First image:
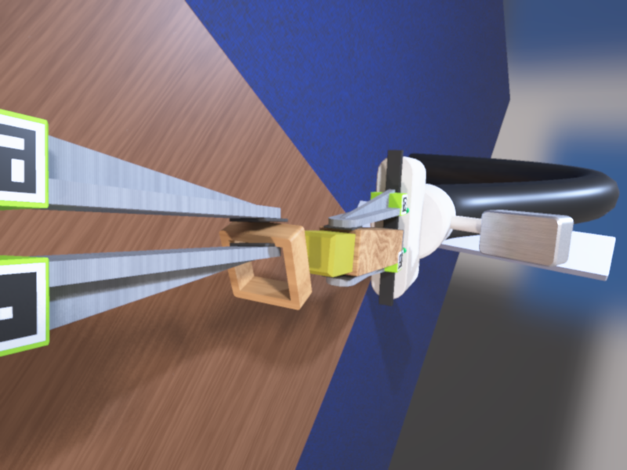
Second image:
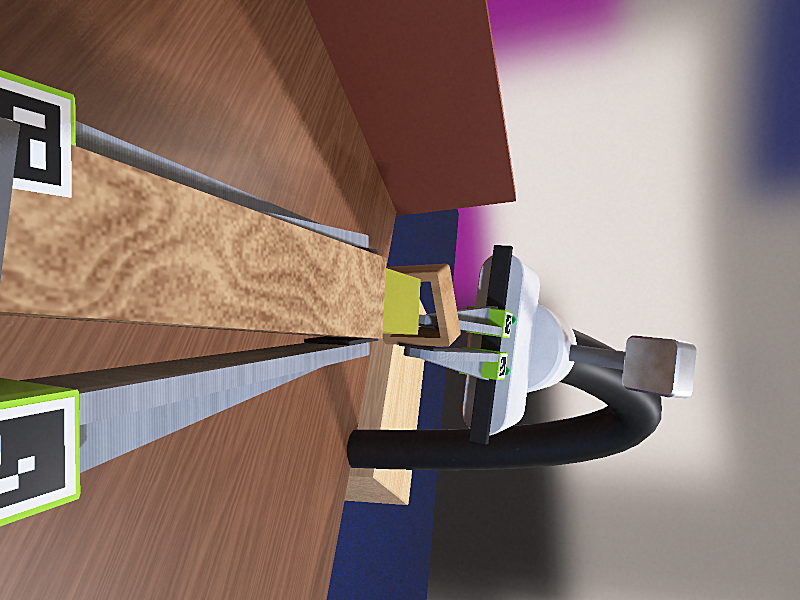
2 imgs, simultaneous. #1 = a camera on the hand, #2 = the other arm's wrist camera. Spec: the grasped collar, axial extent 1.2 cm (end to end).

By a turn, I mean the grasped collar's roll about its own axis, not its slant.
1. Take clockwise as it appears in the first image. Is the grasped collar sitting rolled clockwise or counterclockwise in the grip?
Clockwise
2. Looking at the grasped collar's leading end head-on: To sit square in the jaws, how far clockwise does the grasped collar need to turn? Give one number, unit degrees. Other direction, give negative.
7
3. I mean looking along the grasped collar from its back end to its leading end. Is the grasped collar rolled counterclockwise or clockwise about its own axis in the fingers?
Clockwise
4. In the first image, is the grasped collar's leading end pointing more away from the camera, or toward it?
Away
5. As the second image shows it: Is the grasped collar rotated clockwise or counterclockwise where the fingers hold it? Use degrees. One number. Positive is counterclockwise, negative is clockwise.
7
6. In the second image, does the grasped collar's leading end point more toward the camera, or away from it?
Toward
